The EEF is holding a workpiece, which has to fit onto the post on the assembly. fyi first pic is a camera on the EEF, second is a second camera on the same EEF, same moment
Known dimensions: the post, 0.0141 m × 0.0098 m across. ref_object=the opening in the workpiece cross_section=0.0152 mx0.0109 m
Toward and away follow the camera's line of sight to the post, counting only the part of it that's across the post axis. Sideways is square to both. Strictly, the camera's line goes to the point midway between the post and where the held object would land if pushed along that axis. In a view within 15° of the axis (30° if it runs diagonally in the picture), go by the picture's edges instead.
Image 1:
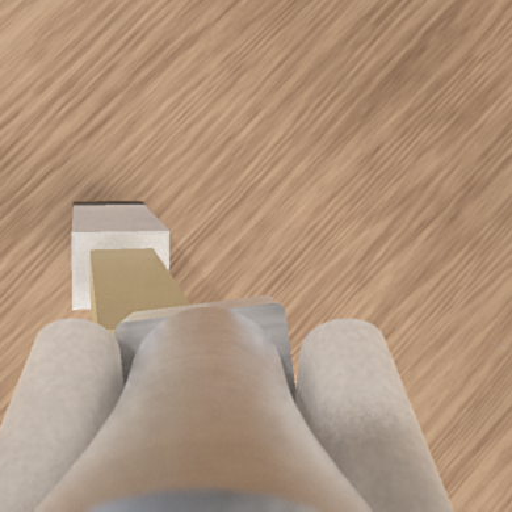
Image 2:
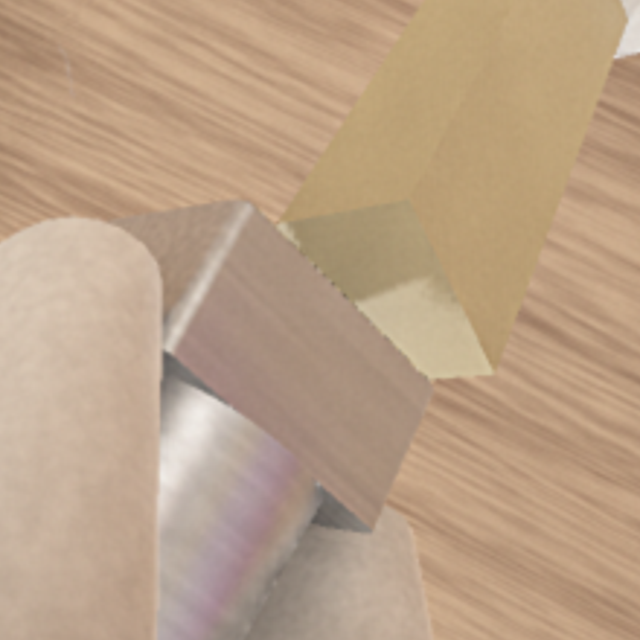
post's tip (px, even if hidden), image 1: (151, 362)
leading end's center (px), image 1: (207, 360)
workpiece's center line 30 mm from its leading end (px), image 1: (205, 455)
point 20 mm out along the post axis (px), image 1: (179, 447)
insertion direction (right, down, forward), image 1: [-0.24, -0.11, 0.96]
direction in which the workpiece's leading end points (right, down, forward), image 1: [0.00, 0.10, 1.00]
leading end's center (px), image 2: (268, 301)
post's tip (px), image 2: (384, 298)
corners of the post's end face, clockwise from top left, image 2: (276, 223), (409, 199), (494, 374), (364, 384)
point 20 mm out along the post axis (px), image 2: (265, 532)
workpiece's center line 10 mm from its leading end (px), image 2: (193, 442)
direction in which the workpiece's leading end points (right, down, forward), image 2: [0.46, -0.77, 0.44]
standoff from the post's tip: 7.0 mm
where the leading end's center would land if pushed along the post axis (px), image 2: (310, 233)
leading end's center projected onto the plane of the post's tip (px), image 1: (195, 339)
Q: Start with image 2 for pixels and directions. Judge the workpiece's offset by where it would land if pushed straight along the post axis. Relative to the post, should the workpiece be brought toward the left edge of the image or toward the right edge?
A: It should be brought toward the right edge.
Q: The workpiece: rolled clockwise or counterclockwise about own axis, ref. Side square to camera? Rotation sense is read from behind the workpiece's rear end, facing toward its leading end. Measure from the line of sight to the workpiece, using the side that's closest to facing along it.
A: clockwise
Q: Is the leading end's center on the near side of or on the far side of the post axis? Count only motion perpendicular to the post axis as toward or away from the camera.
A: near side
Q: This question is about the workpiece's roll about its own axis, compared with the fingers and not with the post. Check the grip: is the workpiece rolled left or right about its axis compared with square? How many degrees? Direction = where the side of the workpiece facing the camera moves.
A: left, 7°
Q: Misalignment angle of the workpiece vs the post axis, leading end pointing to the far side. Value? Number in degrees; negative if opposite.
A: -18
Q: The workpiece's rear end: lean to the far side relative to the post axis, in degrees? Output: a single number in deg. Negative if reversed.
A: 18
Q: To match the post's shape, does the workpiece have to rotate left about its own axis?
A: no
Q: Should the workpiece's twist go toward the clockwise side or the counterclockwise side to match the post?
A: clockwise
